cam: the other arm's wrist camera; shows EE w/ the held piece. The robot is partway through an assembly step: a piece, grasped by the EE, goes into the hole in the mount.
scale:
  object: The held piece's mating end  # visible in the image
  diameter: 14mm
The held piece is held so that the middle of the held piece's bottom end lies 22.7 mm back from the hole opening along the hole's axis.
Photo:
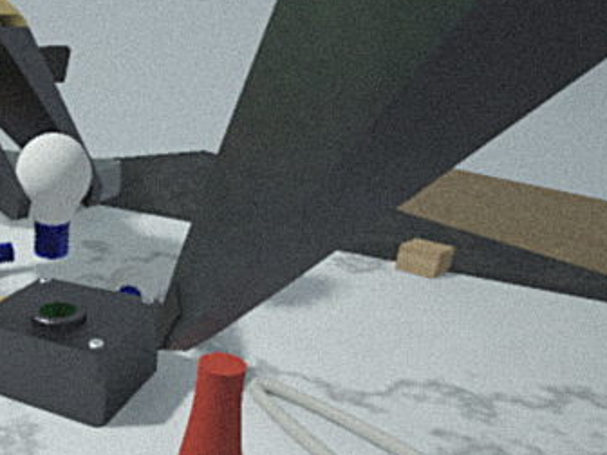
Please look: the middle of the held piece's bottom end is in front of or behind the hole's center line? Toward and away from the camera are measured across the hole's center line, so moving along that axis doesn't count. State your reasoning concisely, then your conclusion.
Lower end at [50, 252], hole at [58, 309]
Gap along the axis ≈ 22.7 mm
Pushed straight in, it lands at [52, 307]
Its miss has a component of 2.8 px away from the viewer
Scale that way ≈ 1.02 px/mm
Offset = 2.8 / 1.02 = 2.7 mm
Final answer: Behind
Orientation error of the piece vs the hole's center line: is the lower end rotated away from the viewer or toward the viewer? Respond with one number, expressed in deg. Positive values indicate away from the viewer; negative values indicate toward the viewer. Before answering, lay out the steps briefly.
If it were straight, the piece would be seen about 71° from end-on
It's seen about 67° from end-on
Its back end leans 71 - 67 = 4° toward the viewer, so its lower end points away from the viewer
Final answer: 4
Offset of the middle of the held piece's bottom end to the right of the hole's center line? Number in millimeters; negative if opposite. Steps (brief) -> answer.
Lower end at [50, 252], hole at [58, 309]
Gap along the axis ≈ 22.7 mm
Pushed straight in, it lands at [52, 307]
Its miss has a component of 6.1 px to the left
Scale that way ≈ 2.5 px/mm
Offset = 6.1 / 2.5 = 2.4 mm
Final answer: -2.4
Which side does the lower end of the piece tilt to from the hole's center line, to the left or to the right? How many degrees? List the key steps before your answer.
Lower end at [50, 252]
30 mm back along its center line: [53, 174]
If it were straight, that would be at [48, 172]
The difference has a component of 5.0 px to the right
At about 2.8 px/mm, that's 5.0 / 2.8 = 1.8 mm
Its back end leans asin(1.8 / 30) = 3° that way, so its lower end points to the left
Final answer: Left, 3°
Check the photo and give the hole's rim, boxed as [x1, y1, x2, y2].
[39, 302, 77, 317]
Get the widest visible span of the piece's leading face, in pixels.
35 px
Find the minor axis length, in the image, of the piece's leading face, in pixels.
14 px
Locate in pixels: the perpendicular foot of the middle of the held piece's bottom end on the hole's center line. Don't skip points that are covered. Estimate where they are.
[57, 255]
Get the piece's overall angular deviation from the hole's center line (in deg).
6°
